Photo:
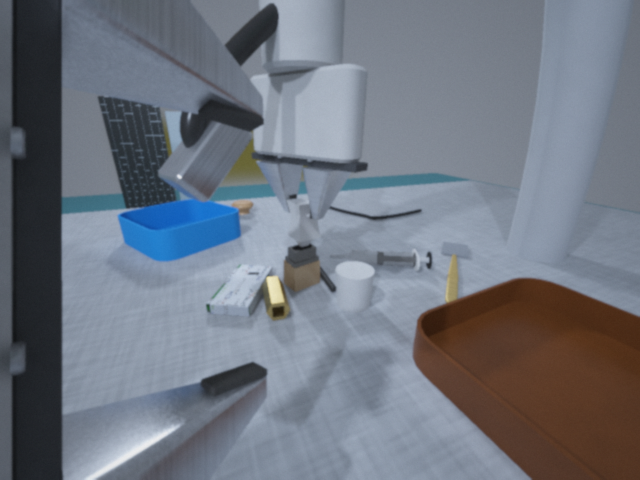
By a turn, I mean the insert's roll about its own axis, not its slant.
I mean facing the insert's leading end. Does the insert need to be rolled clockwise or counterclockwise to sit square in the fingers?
clockwise
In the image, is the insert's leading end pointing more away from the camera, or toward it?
away
